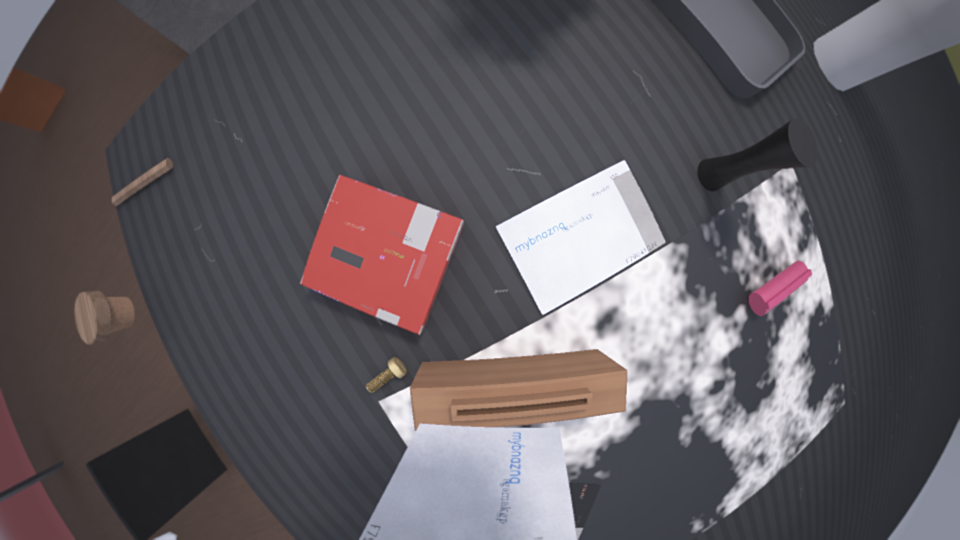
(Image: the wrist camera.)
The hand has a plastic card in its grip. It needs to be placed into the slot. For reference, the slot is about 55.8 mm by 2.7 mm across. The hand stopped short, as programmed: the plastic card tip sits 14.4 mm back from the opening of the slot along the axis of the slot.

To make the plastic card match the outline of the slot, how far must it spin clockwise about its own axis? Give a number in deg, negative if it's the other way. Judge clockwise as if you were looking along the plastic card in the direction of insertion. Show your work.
Across its tip, its midline runs from [423, 424] to [555, 428]
Matched to the slot, that would run from [423, 426] to [555, 426]
So it's rolled about 2° clockwise
=> -2
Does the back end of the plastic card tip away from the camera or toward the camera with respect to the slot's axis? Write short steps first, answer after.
Tip at [488, 428]
50 mm back along its center line: [472, 520]
If it were straight, that would be at [496, 508]
The difference has a component of 9.3 px away from the camera
At about 2.76 px/mm, that's 9.3 / 2.76 = 3.4 mm
Its back end leans asin(3.4 / 50) = 4° that way, so its tip points toward the camera
=> away
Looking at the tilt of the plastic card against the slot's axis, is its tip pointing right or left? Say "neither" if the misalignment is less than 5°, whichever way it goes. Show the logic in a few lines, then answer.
Tip at [488, 428]
50 mm back along its center line: [472, 520]
If it were straight, that would be at [496, 508]
The difference has a component of 27.5 px left
At about 3.79 px/mm, that's 27.5 / 3.79 = 7.3 mm
Its back end leans asin(7.3 / 50) = 8° that way, so its tip points right
=> right
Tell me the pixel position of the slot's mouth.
[523, 408]
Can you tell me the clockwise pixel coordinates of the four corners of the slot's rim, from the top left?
[456, 410], [587, 398], [586, 404], [457, 416]
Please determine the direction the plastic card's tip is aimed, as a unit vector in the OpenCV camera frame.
[0.11, -0.12, 0.99]
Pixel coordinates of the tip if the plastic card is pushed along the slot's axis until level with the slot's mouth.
[487, 413]
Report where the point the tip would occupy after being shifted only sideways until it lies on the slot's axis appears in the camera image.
[528, 422]
